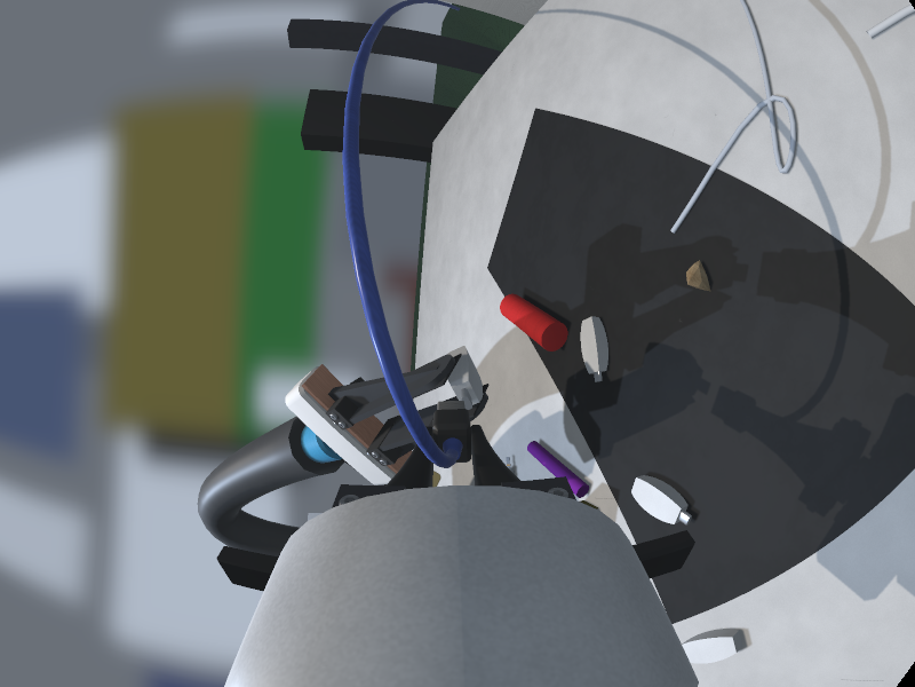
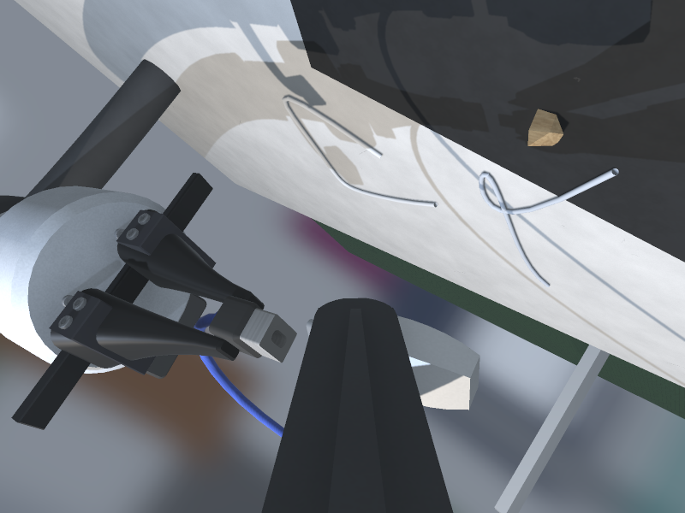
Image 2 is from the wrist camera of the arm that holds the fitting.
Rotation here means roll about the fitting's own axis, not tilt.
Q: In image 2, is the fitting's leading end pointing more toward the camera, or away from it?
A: Away
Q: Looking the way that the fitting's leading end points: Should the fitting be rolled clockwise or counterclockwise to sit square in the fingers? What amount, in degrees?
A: Clockwise, 15°
